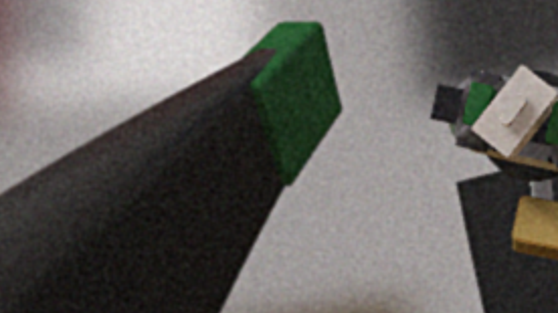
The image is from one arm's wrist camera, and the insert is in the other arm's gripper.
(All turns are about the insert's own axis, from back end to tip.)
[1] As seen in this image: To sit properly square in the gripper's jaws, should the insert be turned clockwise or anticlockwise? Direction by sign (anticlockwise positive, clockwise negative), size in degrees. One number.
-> 26
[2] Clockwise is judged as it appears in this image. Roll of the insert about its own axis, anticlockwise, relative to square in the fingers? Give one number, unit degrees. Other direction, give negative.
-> -26
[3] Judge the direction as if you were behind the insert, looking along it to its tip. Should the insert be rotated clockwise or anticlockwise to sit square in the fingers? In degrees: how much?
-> clockwise, 26 deg
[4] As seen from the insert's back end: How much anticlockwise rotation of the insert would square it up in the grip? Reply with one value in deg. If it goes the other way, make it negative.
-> -26
